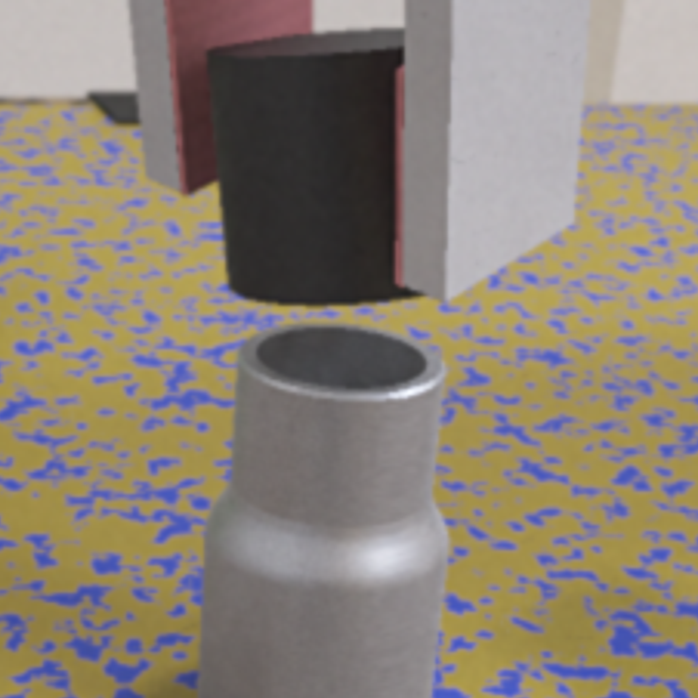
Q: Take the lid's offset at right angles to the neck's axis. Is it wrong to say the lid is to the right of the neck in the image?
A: No

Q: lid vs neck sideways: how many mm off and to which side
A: 0.8 mm, right

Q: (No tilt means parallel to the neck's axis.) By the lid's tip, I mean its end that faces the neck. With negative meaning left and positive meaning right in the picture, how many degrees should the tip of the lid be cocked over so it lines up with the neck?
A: -8°

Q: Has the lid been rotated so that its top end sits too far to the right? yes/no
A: no

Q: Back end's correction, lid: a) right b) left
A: a

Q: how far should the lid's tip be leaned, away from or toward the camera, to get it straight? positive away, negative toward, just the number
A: +6°

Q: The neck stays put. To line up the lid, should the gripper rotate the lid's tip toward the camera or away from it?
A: Rotate the tip 6° away from the camera.

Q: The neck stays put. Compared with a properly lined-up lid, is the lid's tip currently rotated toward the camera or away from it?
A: The tip is rotated 6° toward the camera.
